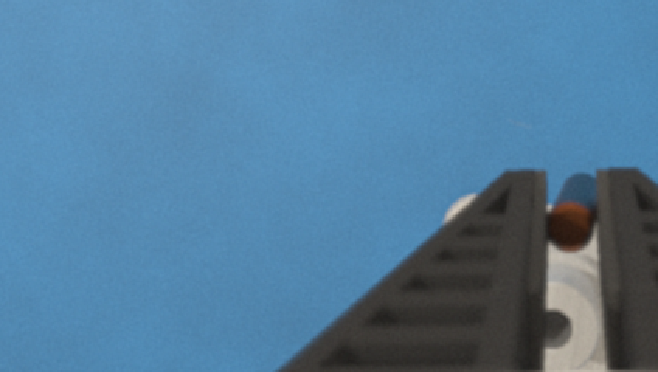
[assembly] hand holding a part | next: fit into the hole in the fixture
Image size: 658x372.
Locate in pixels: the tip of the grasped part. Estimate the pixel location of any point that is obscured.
(581, 191)
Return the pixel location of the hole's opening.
(552, 329)
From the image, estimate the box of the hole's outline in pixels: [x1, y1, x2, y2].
[532, 310, 572, 349]
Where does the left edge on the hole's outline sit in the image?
(532, 329)
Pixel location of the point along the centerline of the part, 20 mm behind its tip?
(576, 208)
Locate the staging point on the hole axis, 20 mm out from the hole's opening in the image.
(549, 361)
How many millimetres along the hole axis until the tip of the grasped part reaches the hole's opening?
7.6 mm
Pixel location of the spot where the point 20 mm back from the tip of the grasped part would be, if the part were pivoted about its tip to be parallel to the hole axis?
(582, 208)
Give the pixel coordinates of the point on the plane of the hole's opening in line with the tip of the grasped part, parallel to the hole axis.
(581, 186)
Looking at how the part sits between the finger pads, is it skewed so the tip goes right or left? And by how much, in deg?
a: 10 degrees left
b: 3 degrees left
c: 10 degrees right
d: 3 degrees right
d
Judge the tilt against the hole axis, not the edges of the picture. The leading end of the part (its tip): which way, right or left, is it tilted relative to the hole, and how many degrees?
Right, 3°
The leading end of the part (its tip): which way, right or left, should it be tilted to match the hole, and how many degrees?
Left, 3°
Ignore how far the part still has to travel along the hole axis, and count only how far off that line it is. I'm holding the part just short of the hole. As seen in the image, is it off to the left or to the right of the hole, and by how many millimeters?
To the right, 5.5 mm
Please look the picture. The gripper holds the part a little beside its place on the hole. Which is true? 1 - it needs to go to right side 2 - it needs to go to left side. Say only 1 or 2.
2
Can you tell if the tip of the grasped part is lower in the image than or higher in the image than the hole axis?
Higher
